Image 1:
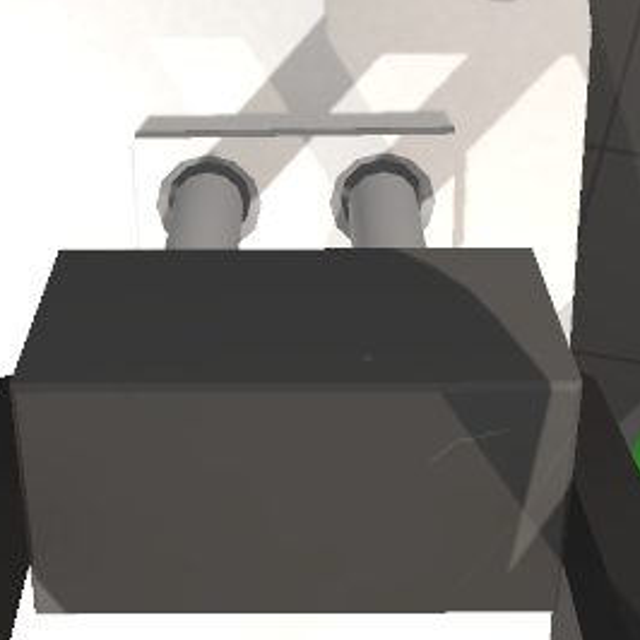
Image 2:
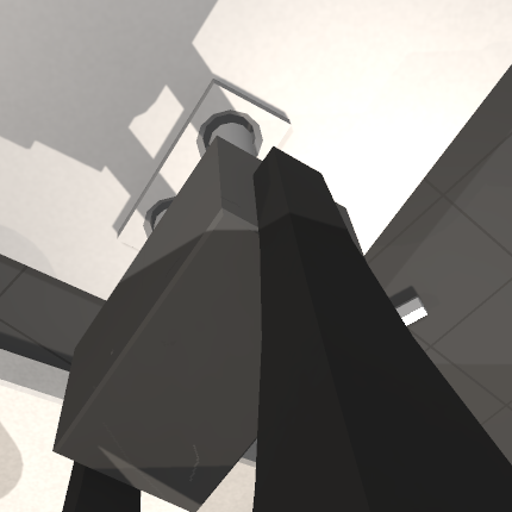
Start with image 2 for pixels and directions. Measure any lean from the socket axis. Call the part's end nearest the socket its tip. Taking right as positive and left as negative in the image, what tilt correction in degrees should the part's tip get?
-3°

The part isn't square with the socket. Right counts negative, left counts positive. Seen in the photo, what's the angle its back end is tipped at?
3°

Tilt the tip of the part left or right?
Left
